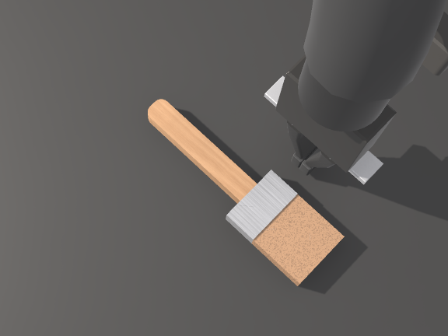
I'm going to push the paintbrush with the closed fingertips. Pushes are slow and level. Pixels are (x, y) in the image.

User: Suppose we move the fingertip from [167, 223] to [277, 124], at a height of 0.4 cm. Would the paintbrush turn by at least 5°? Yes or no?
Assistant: Yes
